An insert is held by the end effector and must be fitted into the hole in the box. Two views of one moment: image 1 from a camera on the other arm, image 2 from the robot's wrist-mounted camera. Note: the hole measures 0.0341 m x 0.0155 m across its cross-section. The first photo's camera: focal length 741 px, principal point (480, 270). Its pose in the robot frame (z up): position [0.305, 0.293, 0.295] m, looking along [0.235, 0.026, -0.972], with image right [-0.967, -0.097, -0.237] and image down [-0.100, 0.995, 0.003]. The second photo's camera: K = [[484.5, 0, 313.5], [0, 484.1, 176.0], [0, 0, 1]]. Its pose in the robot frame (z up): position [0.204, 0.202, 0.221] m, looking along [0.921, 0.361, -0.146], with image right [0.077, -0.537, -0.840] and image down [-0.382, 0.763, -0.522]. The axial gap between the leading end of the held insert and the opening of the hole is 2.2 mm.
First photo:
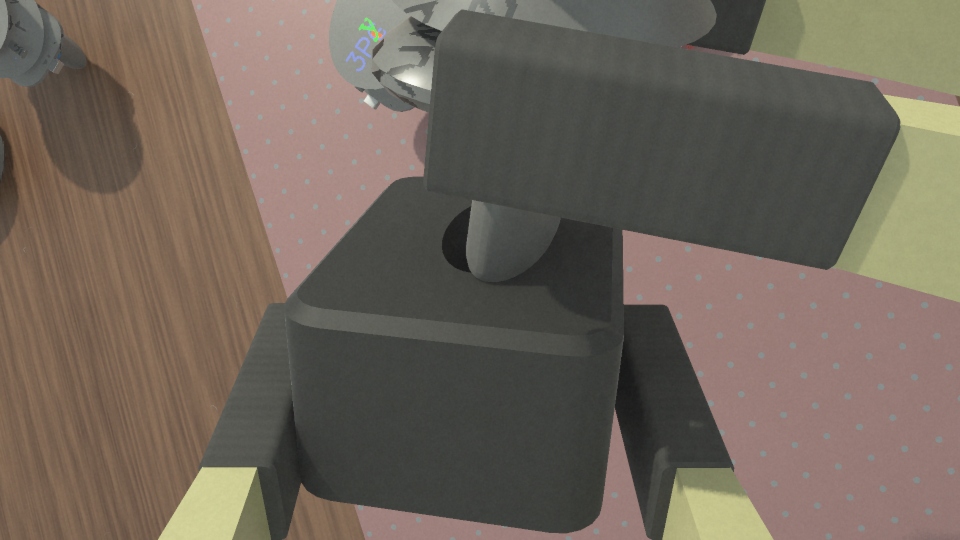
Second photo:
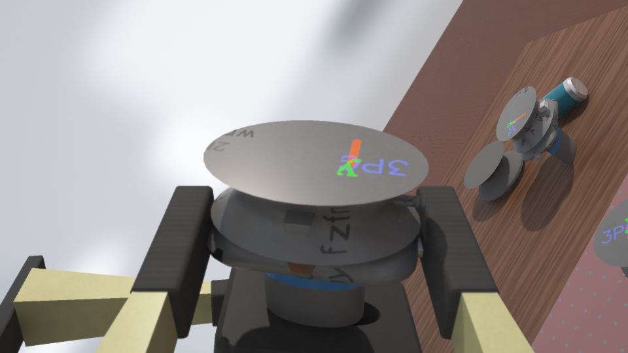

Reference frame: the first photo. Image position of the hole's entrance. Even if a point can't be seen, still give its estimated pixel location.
(490, 232)

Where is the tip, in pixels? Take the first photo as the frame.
(514, 235)

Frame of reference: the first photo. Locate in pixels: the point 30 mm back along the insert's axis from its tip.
(546, 55)

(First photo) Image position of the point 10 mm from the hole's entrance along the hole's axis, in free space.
(492, 176)

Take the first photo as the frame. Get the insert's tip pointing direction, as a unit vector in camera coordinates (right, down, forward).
[-0.12, 0.82, 0.57]

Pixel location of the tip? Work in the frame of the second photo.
(313, 311)

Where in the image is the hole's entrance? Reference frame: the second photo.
(329, 308)

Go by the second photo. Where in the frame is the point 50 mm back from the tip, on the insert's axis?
(313, 178)

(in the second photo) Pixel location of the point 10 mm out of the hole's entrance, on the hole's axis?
(334, 284)

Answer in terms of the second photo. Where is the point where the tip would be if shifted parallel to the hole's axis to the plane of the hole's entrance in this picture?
(312, 316)

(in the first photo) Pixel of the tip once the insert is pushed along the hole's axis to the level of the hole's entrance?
(514, 247)

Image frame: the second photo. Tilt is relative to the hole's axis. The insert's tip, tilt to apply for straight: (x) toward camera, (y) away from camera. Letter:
x

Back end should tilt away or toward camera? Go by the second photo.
away

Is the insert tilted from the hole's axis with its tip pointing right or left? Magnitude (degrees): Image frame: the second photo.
right, 7 degrees

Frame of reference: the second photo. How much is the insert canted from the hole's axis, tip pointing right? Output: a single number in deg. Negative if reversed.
7

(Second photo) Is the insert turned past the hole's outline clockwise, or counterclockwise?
clockwise

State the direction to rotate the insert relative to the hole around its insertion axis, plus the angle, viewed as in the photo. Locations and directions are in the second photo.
counterclockwise, 11°

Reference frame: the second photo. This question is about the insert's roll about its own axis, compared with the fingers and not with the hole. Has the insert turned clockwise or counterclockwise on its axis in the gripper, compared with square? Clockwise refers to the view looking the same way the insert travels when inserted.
clockwise

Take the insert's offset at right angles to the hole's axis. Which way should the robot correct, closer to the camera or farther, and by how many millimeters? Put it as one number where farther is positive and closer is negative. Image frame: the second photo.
+6 mm

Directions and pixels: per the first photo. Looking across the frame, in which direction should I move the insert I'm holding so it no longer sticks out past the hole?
To the left.
